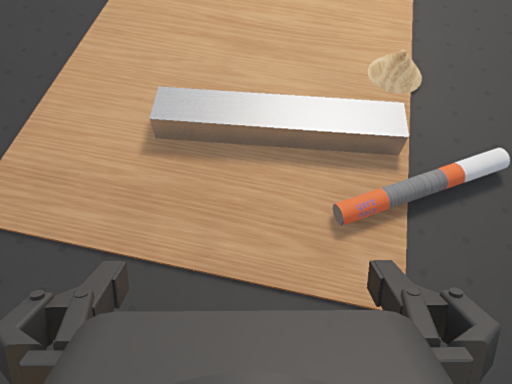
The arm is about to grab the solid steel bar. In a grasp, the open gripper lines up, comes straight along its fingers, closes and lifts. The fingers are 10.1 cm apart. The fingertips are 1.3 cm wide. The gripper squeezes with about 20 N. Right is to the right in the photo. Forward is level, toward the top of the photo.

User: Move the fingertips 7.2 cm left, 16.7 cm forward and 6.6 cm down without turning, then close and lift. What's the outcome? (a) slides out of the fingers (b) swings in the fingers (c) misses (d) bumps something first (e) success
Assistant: c
